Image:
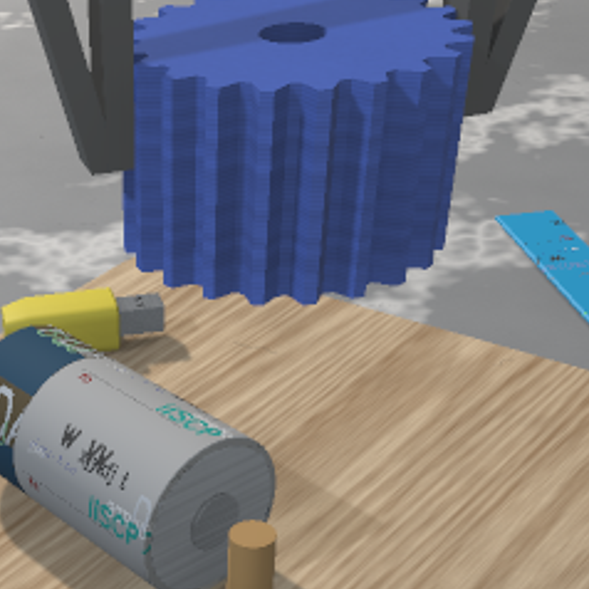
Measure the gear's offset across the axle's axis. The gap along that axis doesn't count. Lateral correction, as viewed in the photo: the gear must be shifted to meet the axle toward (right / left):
Left
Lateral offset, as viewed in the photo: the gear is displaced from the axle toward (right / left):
Right
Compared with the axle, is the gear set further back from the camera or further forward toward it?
Further forward
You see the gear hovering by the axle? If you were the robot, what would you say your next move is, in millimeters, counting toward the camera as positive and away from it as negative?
-0.9 mm
